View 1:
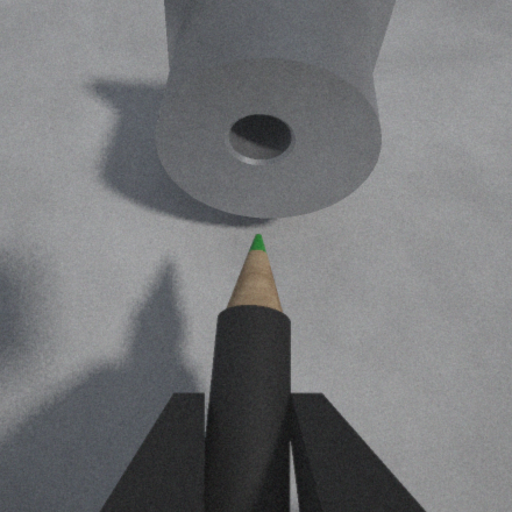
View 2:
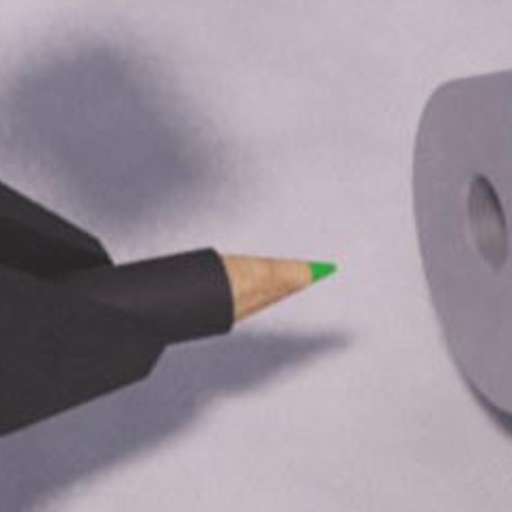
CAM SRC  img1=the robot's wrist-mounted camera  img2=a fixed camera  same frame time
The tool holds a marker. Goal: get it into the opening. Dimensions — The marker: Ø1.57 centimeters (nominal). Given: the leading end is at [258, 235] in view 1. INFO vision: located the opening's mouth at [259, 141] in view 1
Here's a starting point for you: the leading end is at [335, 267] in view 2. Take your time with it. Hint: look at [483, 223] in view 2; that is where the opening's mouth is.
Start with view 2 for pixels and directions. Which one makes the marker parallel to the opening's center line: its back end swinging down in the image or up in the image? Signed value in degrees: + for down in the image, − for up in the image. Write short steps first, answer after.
Leading end at [335, 267]
30 mm back along its center line: [176, 298]
If it were straight, that would be at [176, 298]
The difference has a component of 0.0 px up in the image
At about 5.75 px/mm, that's 0.0 / 5.75 = 0.0 mm
Its back end leans asin(0.0 / 30) = 0° that way
=> 0
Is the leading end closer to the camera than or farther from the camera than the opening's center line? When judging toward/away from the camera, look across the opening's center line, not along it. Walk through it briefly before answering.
View 2: leading end at [335, 267], opening at [483, 223]
View 1: leading end at [258, 235], opening at [259, 141]
Let g be the gap along the axis, d the offset away from view 2's camera, and s the offset downward in view 2
s ≈ 2.8 mm
In view 2 it looks 27.1 mm out along the axis: 0.92 g + 0.4 d = 27.1
In view 1 it looks 1.1 mm across the axis (right is positive): -0.71 d + 0.71 s = 1.1
Solving: g = 28.9 mm, d = 1.3 mm
=> Farther
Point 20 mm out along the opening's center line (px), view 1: [256, 198]
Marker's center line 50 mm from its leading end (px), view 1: [246, 465]
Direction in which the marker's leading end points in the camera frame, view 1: [0.10, -0.79, 0.60]
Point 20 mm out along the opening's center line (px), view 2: [380, 242]
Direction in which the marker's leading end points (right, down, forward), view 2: [0.96, -0.16, 0.22]
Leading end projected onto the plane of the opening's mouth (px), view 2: [483, 238]
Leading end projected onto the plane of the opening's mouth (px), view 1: [263, 148]
